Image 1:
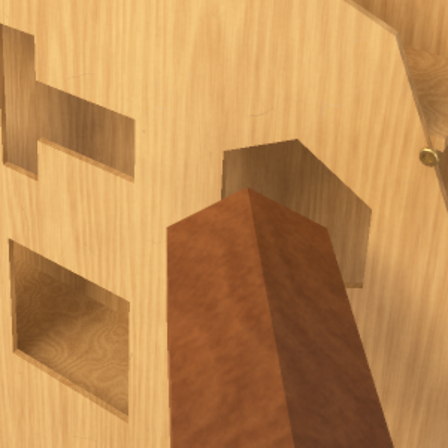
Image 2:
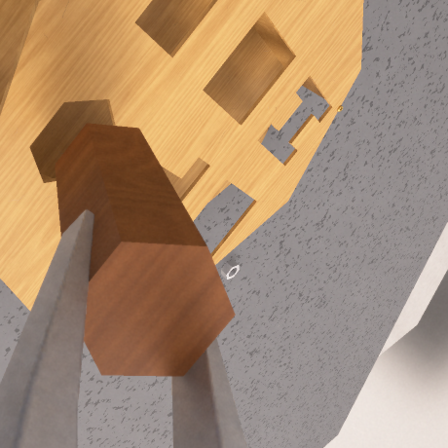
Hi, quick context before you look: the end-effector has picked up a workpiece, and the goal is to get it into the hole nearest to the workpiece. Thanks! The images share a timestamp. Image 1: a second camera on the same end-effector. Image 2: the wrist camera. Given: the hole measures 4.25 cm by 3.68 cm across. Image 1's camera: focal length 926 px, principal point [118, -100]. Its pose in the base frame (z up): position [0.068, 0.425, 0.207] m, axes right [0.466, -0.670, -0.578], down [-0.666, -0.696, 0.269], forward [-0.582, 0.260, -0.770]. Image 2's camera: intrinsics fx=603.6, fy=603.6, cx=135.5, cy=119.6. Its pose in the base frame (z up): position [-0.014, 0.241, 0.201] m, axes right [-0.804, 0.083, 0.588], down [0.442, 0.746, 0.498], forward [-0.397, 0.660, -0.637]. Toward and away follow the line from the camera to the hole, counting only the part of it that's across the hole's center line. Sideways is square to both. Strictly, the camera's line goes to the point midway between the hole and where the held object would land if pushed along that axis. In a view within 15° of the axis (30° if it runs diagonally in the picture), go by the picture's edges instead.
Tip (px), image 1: [245, 267]
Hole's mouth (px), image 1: [290, 217]
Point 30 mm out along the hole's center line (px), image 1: [227, 294]
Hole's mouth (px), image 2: [76, 141]
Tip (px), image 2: [107, 168]
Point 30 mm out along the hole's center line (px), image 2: [119, 184]
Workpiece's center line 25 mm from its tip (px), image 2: [115, 194]
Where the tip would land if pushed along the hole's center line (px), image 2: [79, 141]
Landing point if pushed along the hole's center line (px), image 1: [286, 217]
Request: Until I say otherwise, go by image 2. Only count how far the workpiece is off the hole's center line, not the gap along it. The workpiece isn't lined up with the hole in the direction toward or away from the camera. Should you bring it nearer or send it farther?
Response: Nearer
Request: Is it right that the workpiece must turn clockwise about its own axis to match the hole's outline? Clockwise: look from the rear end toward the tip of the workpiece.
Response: Yes
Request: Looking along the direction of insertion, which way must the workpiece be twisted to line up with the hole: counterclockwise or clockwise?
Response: clockwise
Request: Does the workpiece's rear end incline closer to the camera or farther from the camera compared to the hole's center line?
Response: Closer
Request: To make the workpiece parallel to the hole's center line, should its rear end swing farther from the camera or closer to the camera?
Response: Farther
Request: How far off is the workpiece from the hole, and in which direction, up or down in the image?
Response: 1 mm up
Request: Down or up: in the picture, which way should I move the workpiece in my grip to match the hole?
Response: down
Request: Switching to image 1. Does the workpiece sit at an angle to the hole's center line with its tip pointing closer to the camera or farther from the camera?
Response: Farther
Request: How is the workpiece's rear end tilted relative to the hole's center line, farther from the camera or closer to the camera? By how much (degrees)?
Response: 20° closer
